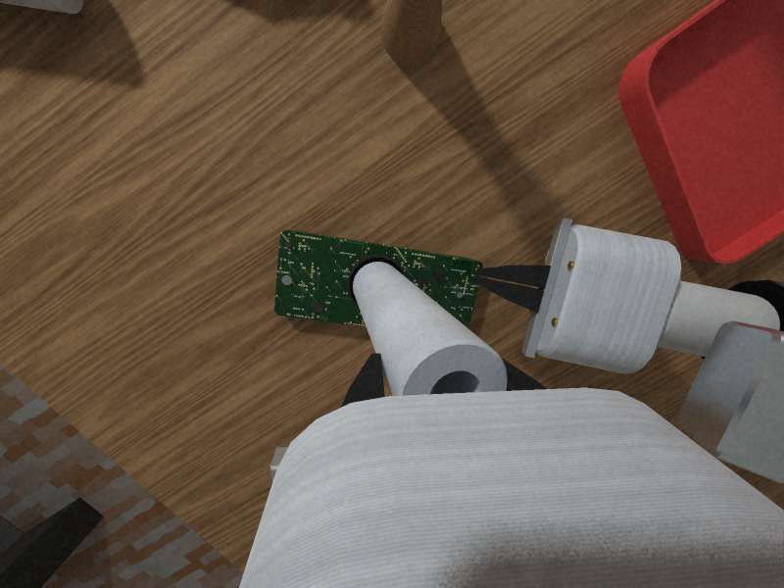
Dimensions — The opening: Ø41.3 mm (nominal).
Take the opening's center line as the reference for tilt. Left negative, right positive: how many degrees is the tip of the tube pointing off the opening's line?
-8.2°
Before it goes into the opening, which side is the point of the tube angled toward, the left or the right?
It's angled toward the left.
